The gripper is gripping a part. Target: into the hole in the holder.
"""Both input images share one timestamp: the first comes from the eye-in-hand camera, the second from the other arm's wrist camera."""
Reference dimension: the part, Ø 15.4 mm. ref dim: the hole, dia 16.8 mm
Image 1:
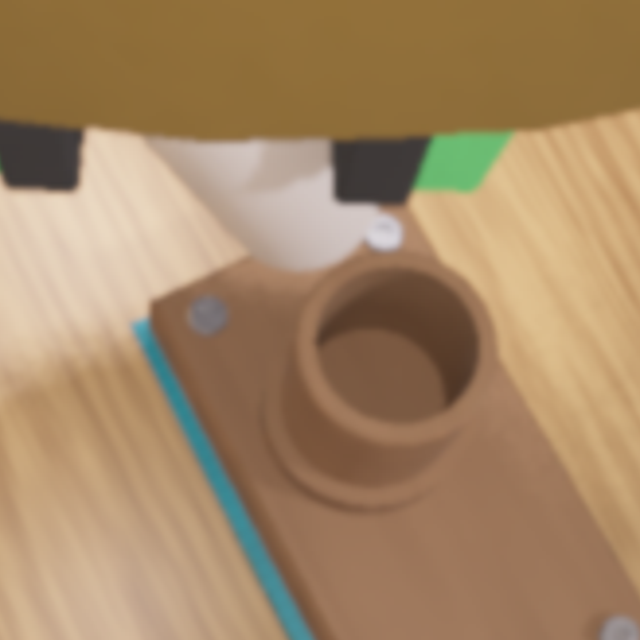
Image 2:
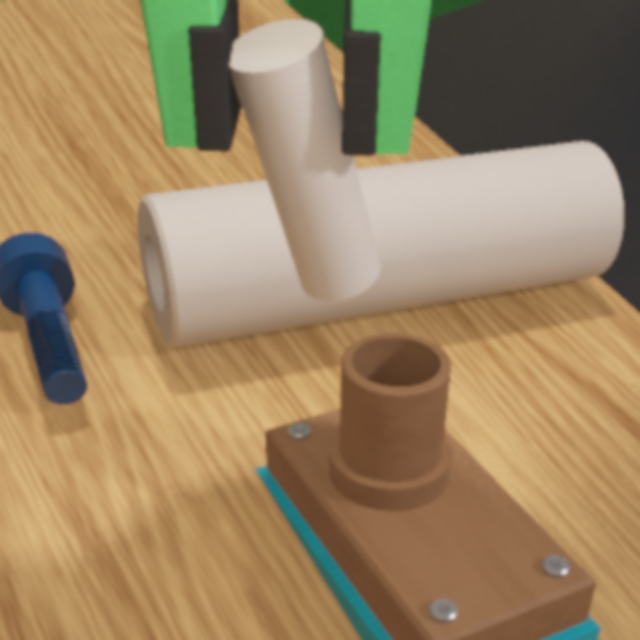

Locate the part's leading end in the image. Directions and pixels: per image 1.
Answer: (300, 191)

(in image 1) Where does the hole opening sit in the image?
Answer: (398, 343)

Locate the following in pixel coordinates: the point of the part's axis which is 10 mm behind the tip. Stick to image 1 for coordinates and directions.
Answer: (281, 161)

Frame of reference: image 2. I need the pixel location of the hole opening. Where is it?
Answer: (396, 361)

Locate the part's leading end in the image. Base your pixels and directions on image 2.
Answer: (340, 273)

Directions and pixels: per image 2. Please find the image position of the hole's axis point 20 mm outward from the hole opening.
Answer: (402, 265)

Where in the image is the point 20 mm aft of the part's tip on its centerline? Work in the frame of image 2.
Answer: (314, 183)

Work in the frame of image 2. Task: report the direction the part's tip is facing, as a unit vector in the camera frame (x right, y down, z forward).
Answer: [0.21, 0.63, 0.74]

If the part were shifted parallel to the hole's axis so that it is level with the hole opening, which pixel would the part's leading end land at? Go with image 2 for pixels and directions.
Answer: (339, 329)

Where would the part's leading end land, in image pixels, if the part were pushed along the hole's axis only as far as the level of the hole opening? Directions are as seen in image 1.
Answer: (290, 240)

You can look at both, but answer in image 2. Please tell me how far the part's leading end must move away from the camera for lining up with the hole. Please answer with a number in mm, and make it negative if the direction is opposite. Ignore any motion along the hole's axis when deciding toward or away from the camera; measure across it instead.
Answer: -10.6

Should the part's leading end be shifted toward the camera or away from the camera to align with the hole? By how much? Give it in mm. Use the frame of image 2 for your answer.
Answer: 10.6 mm toward

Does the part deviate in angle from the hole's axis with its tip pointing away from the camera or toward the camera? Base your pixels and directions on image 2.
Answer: Away

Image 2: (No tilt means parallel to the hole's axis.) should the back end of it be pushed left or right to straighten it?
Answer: right

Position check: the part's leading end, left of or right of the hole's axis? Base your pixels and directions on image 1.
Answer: Left

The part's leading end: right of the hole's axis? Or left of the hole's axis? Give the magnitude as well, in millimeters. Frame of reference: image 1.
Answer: 13.6 mm left
